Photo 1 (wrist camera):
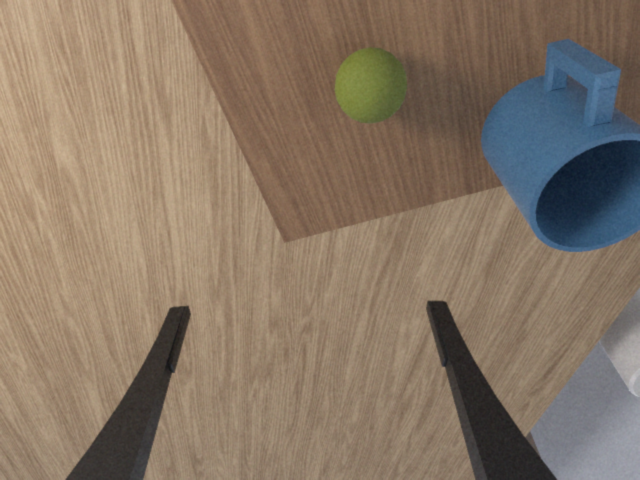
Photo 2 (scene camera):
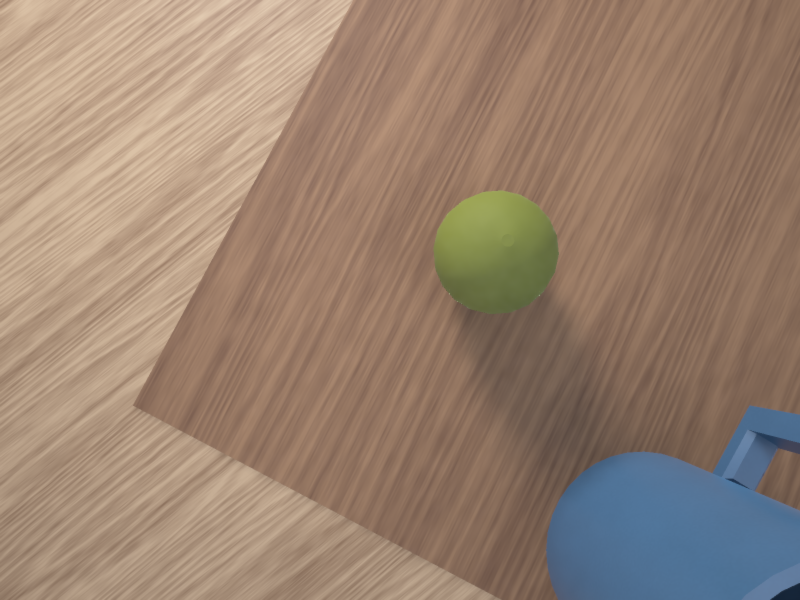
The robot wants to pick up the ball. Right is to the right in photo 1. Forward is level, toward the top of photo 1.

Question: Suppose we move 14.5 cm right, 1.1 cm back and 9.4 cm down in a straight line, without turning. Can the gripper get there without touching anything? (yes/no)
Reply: yes
